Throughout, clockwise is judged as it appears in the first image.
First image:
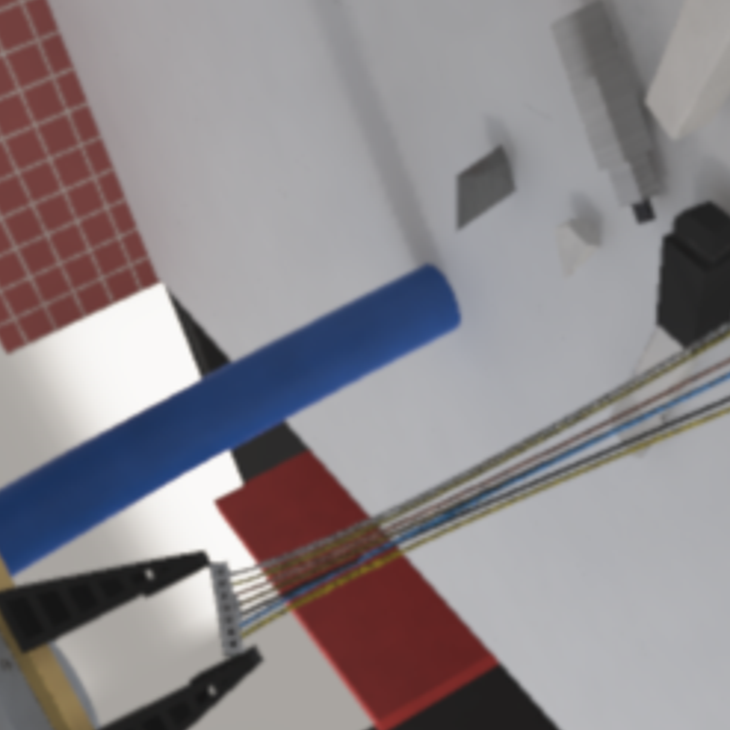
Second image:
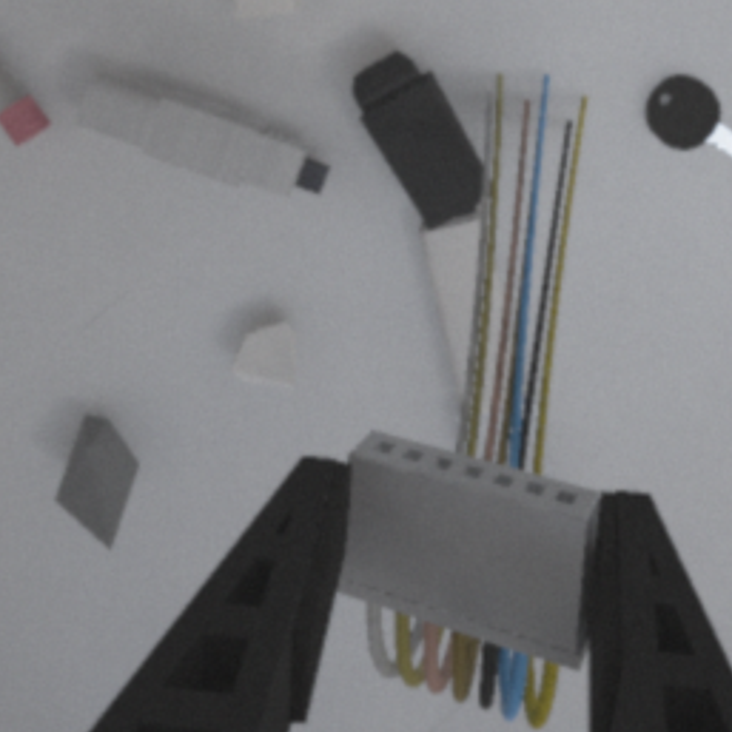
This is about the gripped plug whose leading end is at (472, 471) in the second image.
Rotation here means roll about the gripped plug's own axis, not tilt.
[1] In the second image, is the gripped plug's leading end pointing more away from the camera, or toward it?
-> toward

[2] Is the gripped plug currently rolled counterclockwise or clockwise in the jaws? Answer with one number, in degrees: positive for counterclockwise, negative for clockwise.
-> -18
